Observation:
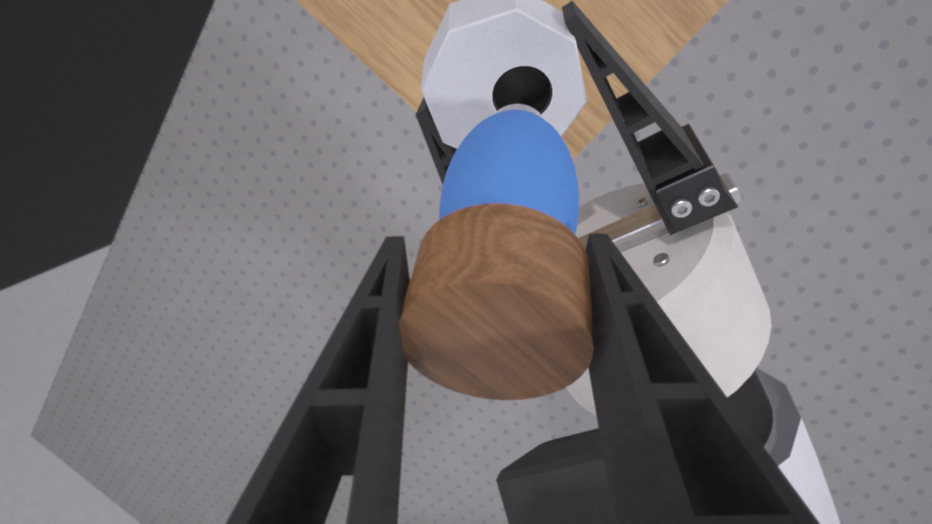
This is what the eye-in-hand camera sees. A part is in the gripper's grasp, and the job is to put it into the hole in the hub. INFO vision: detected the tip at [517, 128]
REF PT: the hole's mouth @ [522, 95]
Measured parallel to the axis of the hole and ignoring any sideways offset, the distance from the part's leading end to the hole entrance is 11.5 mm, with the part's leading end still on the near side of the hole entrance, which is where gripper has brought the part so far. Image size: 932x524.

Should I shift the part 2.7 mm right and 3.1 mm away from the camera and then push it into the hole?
No. That move goes the wrong way. Swing the part's rear end 8° right, pivoting on its tip. Move the part 2.7 mm right and 3.1 mm towards the camera. Then slide it straight in.
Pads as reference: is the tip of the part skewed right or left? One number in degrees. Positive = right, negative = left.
+8
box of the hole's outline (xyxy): [494, 68, 550, 120]
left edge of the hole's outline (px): [494, 100]
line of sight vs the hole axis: 28°
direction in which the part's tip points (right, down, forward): [0.11, -0.71, 0.70]
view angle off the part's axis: 31°
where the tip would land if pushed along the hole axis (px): [514, 107]
